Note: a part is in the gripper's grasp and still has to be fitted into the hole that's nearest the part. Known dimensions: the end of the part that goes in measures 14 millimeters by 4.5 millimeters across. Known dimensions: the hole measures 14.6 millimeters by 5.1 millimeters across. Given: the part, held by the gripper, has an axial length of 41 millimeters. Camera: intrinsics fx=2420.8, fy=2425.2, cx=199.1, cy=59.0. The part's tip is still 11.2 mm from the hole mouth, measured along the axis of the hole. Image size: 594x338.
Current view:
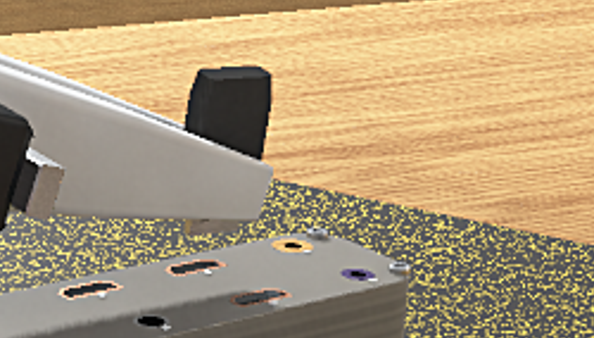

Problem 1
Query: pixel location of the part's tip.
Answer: (208, 230)
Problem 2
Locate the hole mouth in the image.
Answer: (193, 266)
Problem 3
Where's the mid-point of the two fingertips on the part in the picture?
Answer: (240, 180)
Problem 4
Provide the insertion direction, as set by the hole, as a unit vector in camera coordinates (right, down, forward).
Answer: [-0.06, 0.97, 0.25]
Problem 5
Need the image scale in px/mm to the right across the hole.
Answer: 4.0
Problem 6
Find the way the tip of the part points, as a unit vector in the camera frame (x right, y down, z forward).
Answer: [-0.15, 0.93, 0.32]
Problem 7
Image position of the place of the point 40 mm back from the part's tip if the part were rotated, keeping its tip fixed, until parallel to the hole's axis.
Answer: (219, 71)
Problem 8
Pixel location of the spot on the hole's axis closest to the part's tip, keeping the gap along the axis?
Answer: (196, 223)
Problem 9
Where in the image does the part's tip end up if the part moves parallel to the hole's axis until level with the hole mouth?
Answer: (205, 273)
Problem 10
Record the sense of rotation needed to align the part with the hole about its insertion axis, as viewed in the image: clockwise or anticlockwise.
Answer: anticlockwise
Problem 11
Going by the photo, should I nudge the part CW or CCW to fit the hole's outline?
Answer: Nudge it 7.8° CCW.
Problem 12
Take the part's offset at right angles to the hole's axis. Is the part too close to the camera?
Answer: Yes.
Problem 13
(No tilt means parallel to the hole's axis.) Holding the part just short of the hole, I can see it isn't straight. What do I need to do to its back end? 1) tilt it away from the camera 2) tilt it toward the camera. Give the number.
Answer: 1
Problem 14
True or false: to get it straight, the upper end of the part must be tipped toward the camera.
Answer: False
